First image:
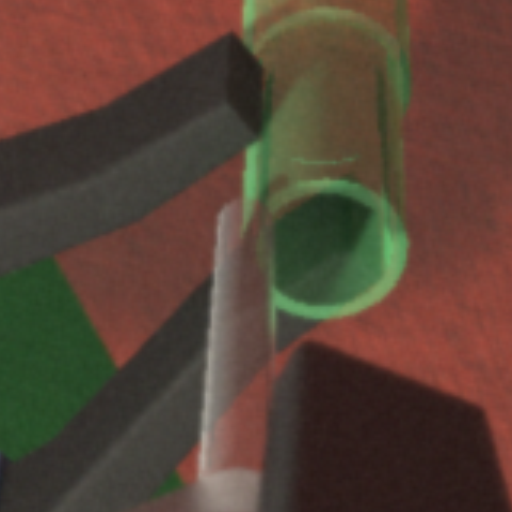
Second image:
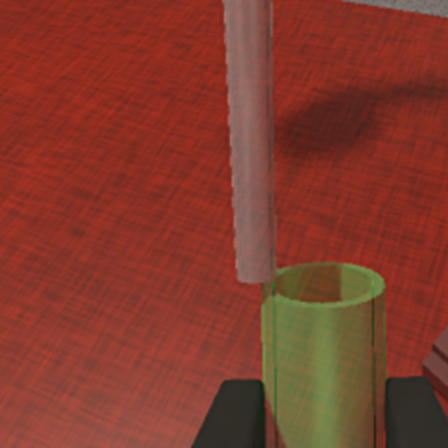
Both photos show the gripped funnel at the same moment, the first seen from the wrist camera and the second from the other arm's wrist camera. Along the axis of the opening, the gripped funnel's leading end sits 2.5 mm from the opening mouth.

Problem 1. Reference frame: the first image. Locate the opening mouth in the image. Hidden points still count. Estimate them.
(323, 251)
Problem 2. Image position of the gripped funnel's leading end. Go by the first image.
(245, 221)
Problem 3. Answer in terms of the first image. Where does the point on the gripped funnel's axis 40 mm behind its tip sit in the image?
(238, 455)
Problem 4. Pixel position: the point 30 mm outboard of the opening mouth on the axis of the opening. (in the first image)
(322, 427)
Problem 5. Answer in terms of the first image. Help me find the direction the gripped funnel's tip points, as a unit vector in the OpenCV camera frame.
[0.05, -0.72, 0.70]
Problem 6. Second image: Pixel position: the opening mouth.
(323, 283)
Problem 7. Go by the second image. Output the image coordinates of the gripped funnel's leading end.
(256, 276)
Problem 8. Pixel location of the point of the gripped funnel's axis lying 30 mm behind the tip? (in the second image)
(250, 72)
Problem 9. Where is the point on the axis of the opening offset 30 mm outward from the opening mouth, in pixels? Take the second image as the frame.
(320, 86)
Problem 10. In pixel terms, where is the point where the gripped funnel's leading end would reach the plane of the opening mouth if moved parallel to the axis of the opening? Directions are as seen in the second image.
(257, 293)
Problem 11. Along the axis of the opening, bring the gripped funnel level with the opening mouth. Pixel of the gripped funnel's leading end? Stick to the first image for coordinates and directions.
(246, 208)
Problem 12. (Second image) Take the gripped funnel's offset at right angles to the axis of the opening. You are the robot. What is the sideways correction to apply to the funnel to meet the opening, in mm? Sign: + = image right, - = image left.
+9.9 mm
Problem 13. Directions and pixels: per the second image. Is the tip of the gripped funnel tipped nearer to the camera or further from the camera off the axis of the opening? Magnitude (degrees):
nearer, 2.2 degrees
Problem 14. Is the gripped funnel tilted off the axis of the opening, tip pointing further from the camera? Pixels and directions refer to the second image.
no
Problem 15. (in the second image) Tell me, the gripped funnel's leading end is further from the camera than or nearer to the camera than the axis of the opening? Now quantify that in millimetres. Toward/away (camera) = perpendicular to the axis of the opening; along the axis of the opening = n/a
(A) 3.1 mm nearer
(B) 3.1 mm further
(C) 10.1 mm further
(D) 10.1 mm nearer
A
